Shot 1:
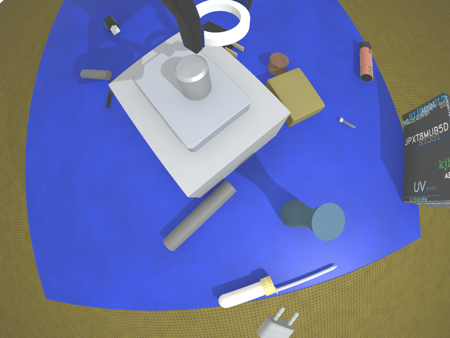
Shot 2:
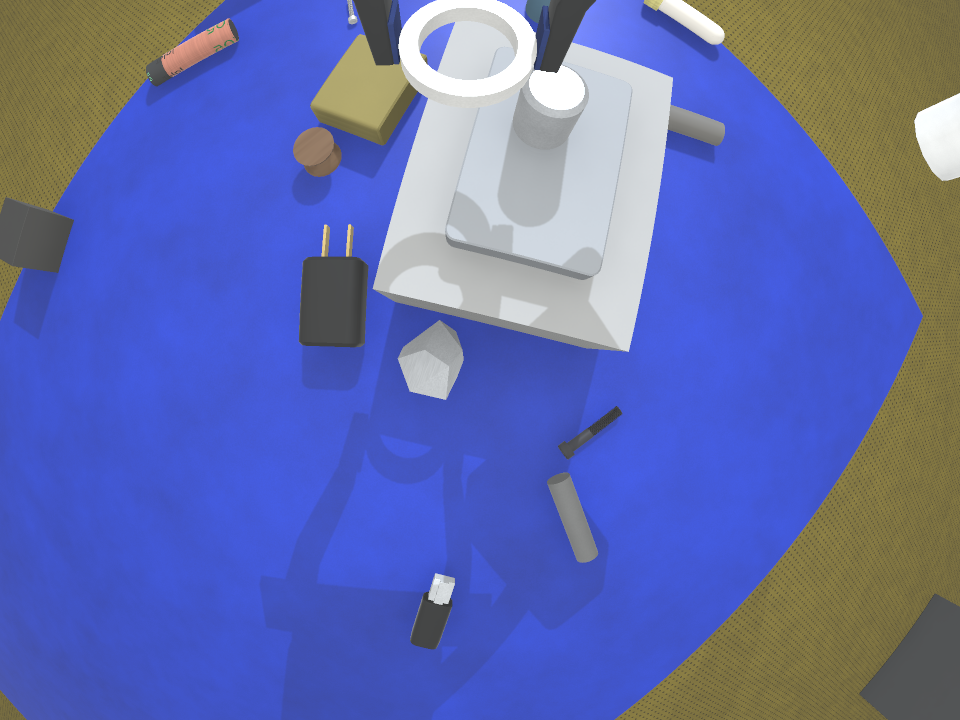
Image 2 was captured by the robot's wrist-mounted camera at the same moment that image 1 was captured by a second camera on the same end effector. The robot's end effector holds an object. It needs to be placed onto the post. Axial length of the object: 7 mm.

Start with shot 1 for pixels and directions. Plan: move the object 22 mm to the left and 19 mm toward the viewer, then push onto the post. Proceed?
Yes. It's already straight, so go ahead.
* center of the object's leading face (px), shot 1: [218, 24]
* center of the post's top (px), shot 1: [190, 66]
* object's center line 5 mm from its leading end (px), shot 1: [217, 18]
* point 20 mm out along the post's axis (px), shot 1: [183, 46]
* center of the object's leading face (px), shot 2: [467, 54]
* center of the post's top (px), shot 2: [557, 86]
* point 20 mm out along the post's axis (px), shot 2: [571, 51]
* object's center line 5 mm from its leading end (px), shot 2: [468, 44]
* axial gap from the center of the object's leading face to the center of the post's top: 14 mm
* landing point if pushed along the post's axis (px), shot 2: [466, 79]
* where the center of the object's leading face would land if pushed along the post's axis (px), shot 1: [219, 38]
